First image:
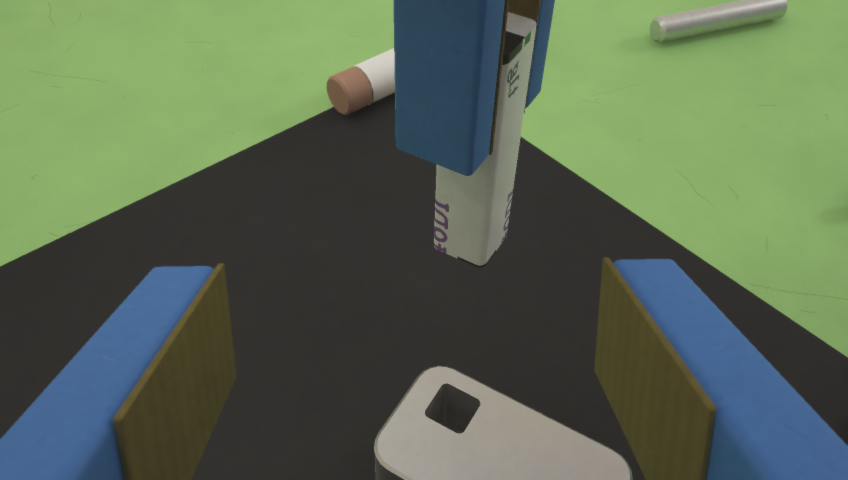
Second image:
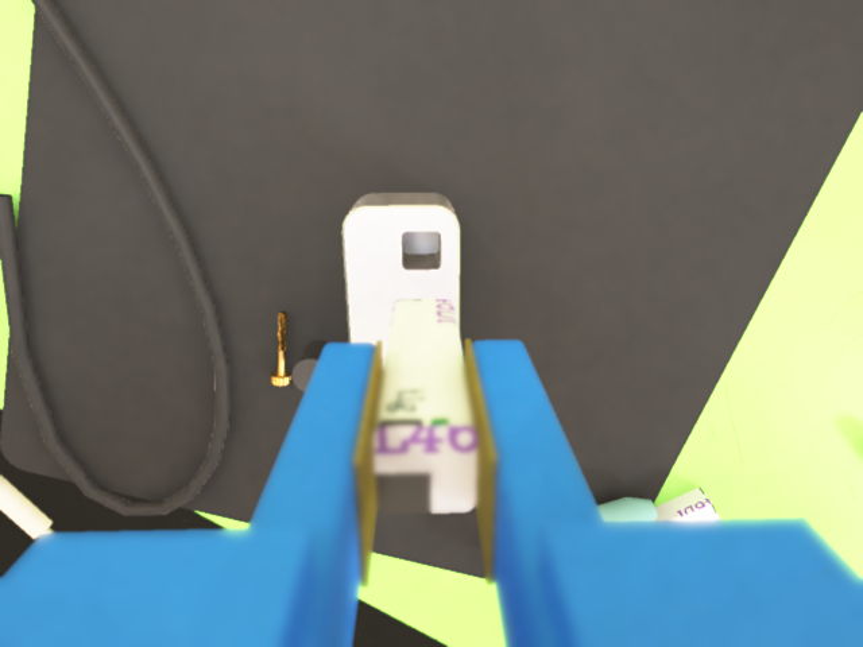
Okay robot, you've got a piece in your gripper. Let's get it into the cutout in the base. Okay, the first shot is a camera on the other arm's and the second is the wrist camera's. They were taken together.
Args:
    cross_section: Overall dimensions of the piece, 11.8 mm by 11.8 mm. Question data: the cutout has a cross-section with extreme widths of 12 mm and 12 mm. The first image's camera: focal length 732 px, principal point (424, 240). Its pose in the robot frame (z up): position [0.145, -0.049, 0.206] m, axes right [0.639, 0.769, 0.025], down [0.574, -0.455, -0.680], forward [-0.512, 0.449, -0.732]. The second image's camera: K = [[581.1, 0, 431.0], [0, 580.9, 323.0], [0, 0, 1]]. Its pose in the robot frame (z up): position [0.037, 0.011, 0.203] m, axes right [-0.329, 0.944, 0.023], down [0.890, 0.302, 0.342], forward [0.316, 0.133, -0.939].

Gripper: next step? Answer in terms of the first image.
It's lined up and straight, so slide it straight in.
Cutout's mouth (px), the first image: (452, 407)
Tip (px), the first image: (470, 239)
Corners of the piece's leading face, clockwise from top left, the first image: (458, 211), (509, 232), (482, 269), (430, 246)
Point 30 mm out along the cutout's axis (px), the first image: (459, 344)
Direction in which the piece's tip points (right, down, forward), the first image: [-0.01, 0.68, 0.73]
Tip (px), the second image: (423, 328)
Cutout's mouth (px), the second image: (421, 250)
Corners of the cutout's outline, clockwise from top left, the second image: (401, 231), (441, 230), (441, 269), (402, 270)
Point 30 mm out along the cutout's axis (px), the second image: (422, 277)
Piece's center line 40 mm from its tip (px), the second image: (425, 434)
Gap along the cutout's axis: 67 mm
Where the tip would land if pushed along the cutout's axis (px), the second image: (421, 250)
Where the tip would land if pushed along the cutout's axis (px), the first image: (452, 408)

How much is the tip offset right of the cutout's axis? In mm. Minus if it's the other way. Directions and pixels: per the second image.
0

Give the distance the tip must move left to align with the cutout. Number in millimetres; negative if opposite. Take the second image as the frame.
0
